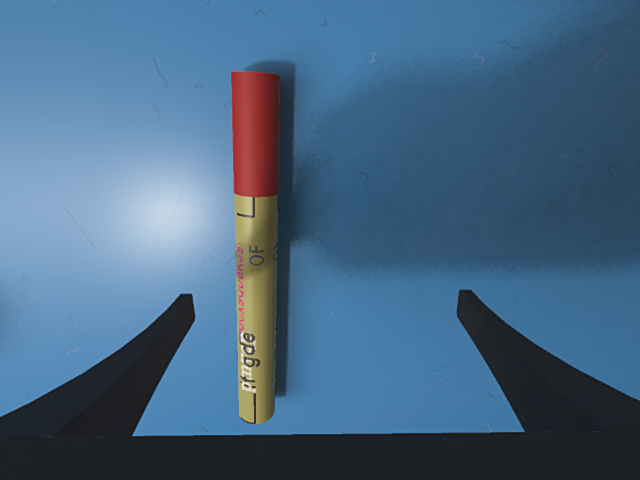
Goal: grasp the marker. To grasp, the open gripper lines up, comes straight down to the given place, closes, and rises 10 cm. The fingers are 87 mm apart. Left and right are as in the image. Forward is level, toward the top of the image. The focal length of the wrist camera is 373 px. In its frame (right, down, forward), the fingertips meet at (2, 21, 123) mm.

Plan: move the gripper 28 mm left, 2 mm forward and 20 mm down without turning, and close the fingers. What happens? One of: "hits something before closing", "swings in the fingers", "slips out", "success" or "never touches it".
slips out

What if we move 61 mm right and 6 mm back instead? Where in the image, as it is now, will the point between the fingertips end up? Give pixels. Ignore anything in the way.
(507, 321)

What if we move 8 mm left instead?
(302, 303)

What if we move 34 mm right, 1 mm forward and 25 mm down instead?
(410, 269)

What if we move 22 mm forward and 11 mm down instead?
(325, 229)

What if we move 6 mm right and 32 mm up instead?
(351, 365)

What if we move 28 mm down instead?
(324, 270)
